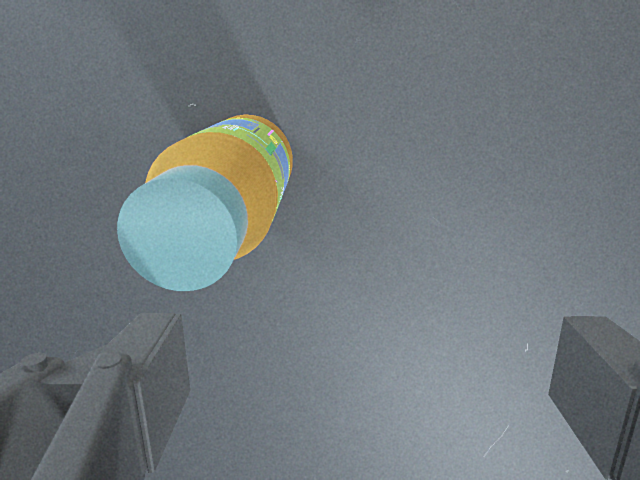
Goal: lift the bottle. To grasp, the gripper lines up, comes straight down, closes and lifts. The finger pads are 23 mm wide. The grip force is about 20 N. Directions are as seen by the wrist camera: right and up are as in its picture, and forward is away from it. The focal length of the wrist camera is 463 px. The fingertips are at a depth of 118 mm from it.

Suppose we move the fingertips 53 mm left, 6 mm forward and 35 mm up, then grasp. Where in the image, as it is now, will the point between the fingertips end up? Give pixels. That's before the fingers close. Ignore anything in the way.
(170, 220)

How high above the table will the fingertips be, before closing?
84 mm

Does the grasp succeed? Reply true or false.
true

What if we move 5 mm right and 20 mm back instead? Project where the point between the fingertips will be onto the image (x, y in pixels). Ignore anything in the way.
(400, 378)

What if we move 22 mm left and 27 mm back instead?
(272, 389)

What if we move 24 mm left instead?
(275, 354)

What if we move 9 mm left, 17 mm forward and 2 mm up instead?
(332, 334)
